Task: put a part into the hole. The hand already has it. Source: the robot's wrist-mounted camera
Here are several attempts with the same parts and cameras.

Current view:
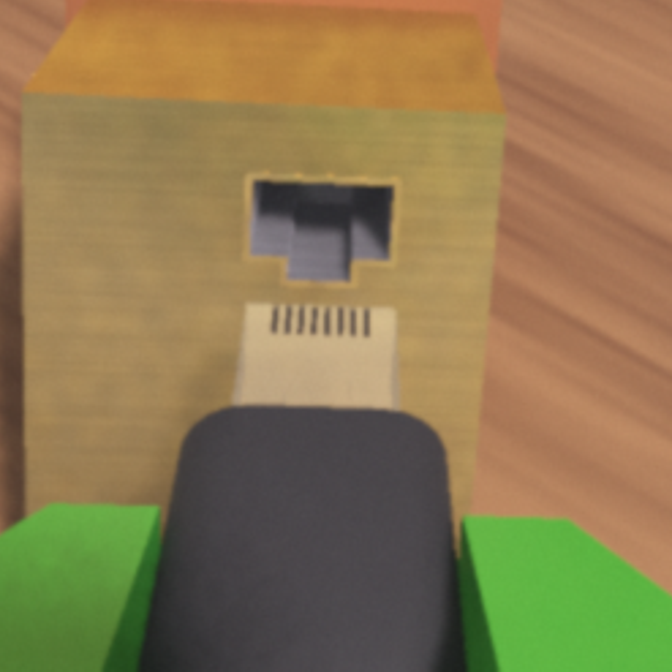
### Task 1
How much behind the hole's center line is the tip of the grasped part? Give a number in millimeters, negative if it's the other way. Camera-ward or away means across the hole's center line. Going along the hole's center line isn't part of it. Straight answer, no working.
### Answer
5.0

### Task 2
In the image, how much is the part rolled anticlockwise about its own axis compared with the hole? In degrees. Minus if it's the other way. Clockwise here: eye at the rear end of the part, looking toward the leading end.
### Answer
0

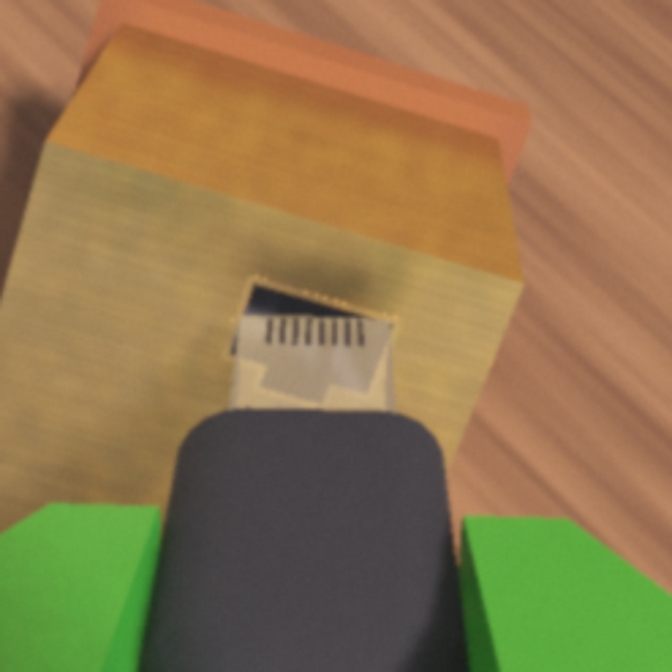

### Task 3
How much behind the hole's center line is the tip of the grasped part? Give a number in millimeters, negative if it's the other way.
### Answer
-2.2

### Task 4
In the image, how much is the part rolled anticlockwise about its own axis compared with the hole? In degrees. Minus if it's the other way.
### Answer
15

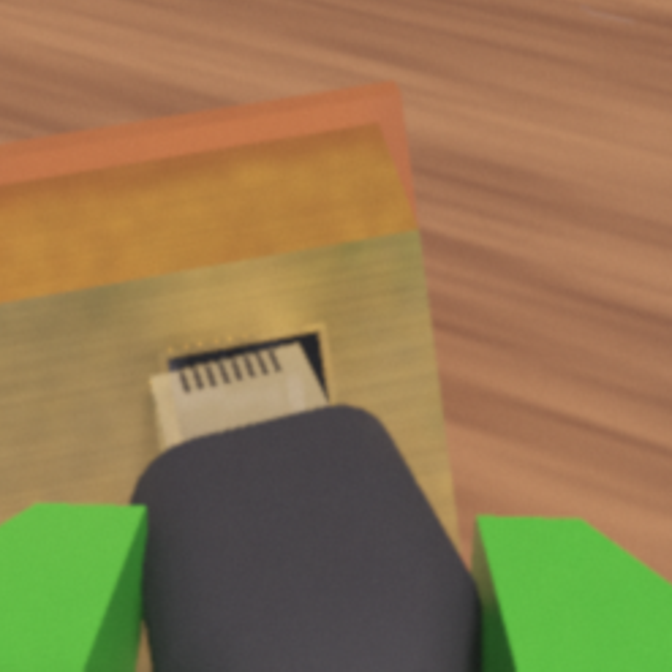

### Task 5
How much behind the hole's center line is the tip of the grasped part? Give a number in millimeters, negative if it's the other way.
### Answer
0.1

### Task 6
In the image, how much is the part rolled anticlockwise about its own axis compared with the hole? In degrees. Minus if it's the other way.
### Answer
-2
